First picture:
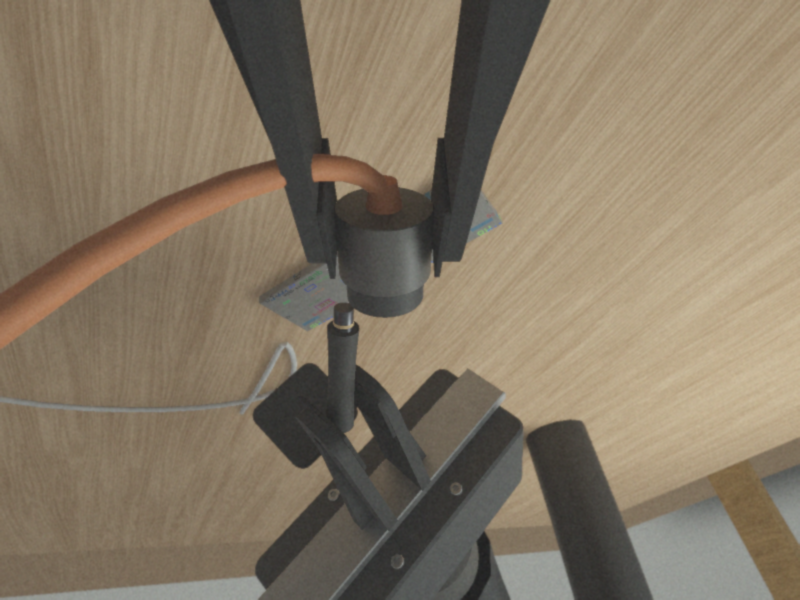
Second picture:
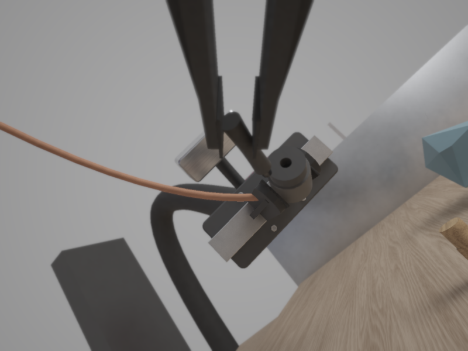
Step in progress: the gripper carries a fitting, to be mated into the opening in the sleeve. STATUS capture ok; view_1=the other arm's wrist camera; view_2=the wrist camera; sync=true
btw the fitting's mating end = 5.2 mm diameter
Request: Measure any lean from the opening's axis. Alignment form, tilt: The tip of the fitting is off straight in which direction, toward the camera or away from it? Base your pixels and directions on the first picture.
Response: The tip is off straight by 6° away from the camera.
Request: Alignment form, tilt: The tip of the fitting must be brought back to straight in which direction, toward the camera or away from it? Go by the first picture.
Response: The tip must be brought back 6° toward the camera.
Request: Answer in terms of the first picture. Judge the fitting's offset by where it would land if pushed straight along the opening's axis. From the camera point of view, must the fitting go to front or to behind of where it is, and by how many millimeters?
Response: To behind, 1.2 mm
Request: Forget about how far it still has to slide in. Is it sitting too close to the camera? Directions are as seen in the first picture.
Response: Yes
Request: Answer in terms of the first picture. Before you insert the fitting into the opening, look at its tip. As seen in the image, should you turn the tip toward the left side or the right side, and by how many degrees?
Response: The left side, 5 degrees
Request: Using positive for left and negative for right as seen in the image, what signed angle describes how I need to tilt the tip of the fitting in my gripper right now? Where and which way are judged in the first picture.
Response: 5°
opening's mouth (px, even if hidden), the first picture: (385, 293)
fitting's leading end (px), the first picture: (344, 307)
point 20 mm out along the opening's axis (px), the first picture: (386, 352)
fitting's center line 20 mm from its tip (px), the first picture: (341, 369)
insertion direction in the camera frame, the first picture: [0.01, -0.80, -0.60]
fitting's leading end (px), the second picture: (267, 173)
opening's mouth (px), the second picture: (285, 162)
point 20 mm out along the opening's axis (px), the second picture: (279, 138)
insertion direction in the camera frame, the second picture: [0.30, 0.47, 0.83]
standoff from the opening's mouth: 0.0027 m
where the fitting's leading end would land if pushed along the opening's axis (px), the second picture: (268, 175)
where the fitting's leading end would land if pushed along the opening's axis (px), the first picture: (343, 298)
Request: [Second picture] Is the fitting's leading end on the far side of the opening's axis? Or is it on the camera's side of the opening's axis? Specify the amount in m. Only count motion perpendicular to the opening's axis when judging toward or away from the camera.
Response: 0.0037 m to the camera's side
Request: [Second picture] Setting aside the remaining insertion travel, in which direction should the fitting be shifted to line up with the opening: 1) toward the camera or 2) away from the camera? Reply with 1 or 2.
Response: 2
